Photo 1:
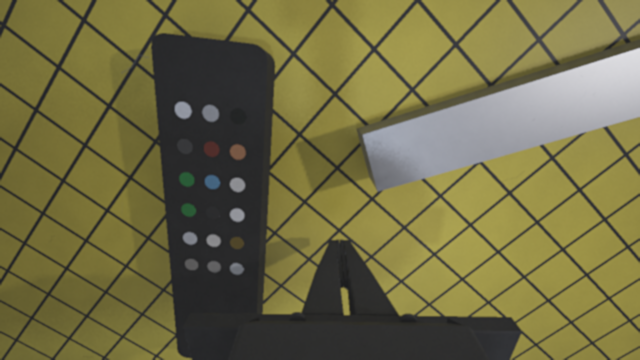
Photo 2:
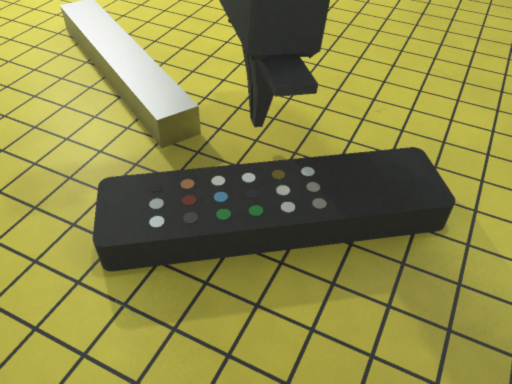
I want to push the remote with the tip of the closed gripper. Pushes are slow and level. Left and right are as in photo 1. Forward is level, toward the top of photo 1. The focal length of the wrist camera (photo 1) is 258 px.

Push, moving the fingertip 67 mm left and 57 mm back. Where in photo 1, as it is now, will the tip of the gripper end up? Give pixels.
[226, 324]

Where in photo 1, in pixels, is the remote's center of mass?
[220, 224]

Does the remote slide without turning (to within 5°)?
No

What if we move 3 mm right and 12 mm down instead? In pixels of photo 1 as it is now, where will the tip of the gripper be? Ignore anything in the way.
[343, 232]
